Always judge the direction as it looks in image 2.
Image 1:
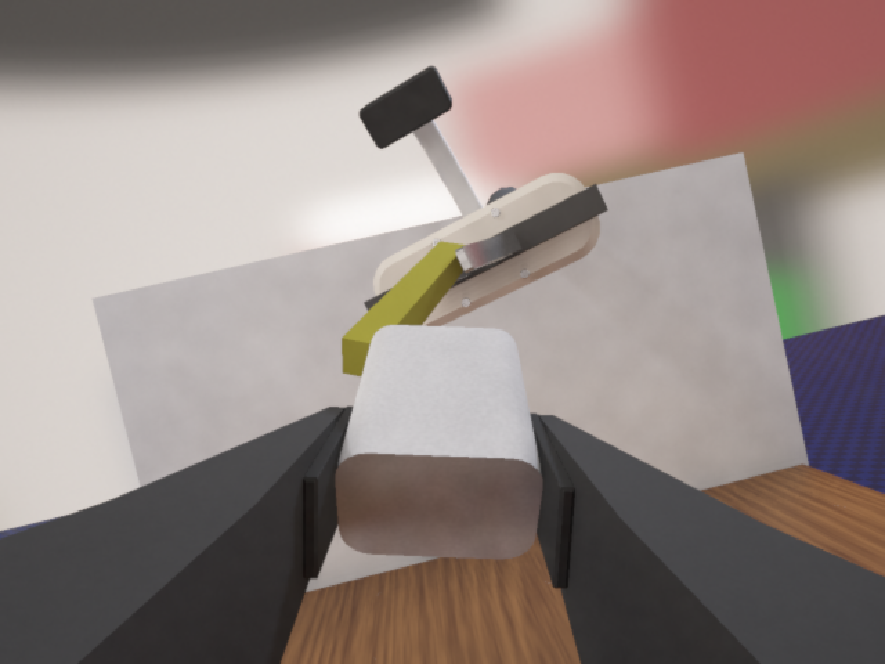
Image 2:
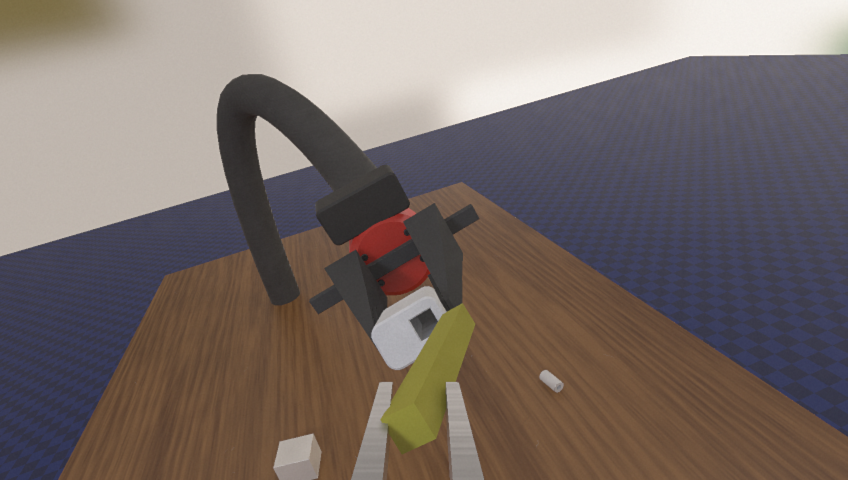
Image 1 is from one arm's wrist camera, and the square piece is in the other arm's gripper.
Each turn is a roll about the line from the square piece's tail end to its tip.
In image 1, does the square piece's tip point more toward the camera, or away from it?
Toward

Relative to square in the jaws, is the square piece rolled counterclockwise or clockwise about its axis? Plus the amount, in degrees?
Counterclockwise, 32.5°

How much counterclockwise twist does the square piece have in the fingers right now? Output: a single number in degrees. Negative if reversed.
32.5
